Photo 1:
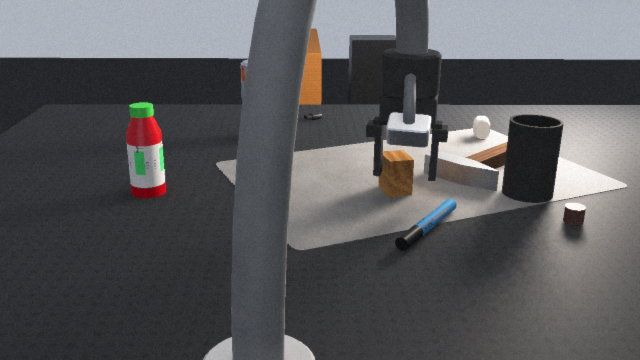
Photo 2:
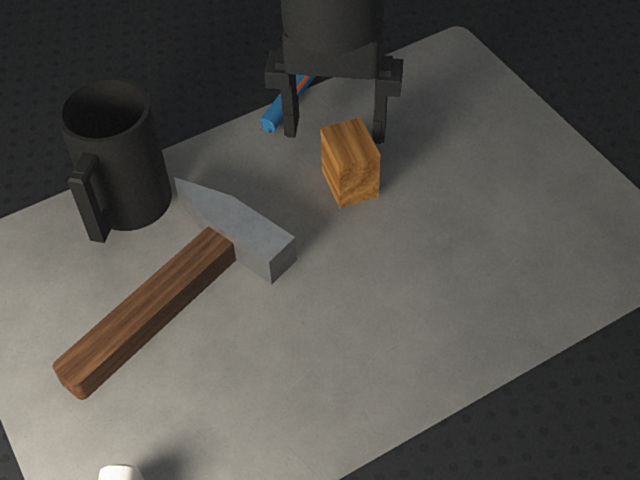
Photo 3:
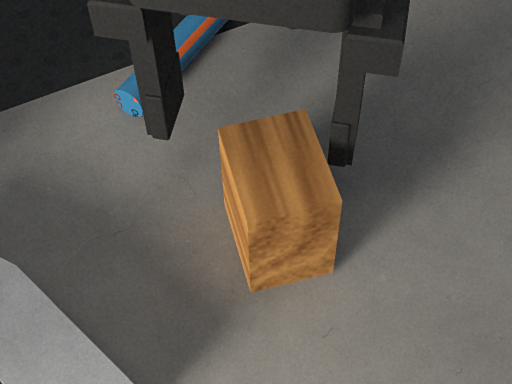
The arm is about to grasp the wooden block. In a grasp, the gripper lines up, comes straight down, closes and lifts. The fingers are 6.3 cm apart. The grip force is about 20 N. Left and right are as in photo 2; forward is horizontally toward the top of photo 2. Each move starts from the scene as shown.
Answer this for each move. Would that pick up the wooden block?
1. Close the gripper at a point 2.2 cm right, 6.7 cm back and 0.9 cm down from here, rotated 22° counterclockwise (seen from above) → No.
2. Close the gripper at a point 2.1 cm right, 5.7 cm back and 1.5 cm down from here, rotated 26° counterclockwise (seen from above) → Yes.
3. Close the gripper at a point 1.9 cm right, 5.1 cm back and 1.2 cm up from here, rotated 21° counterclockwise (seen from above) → Yes.
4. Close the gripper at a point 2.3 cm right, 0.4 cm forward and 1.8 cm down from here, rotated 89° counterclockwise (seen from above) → No.
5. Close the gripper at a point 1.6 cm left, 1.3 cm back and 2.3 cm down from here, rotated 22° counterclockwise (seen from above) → No.
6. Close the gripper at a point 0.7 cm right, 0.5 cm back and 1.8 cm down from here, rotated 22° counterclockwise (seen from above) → Yes.
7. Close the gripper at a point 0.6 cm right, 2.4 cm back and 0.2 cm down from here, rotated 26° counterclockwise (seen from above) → Yes.
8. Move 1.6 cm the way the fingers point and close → No.
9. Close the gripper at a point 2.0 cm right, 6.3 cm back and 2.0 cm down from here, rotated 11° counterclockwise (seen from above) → No.
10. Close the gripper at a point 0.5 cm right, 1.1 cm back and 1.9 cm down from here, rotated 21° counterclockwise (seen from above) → Yes.
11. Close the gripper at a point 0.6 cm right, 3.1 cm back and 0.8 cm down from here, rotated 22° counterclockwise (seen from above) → Yes.
